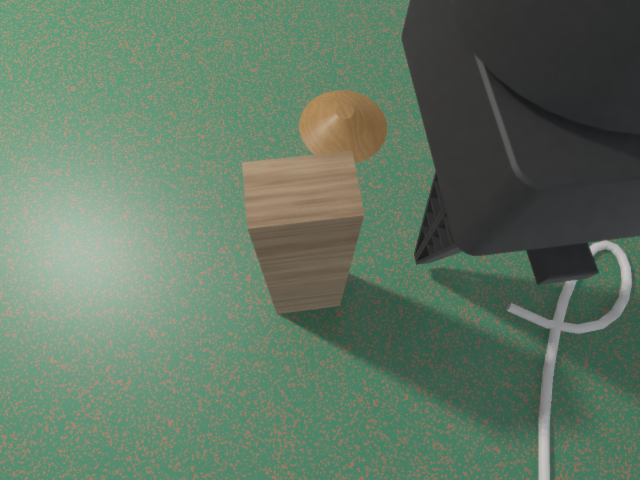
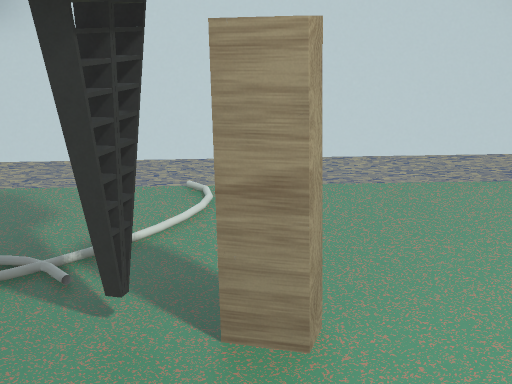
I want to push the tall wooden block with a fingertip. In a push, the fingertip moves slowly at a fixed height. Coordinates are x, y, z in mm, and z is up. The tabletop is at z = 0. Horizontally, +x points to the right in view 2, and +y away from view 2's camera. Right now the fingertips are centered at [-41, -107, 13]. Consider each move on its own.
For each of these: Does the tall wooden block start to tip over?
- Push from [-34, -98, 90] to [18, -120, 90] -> Yes.
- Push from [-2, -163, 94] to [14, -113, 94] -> Yes.
